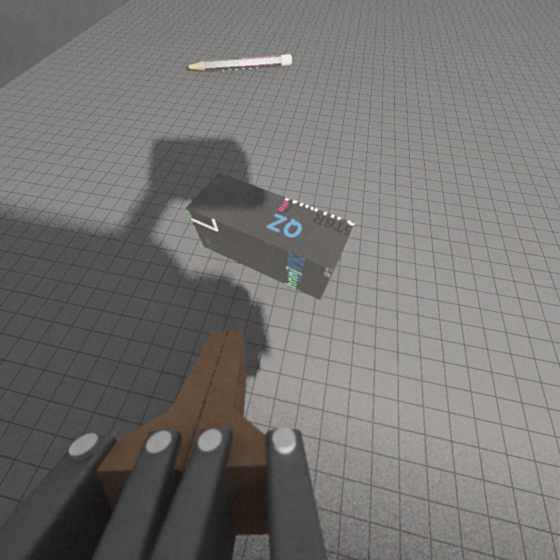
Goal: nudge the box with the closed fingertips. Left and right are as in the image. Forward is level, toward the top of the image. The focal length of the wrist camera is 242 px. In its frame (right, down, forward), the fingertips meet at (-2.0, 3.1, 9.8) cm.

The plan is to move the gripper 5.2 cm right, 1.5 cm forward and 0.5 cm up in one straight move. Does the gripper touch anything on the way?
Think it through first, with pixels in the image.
Path of the gripper's tip: (230, 355) to (356, 317)
Height above the table: 1.5 cm to 2.1 cm
Nothing is in the way.
Answer: No

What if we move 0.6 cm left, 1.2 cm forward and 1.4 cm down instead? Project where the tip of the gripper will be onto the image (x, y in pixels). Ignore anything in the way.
(225, 335)
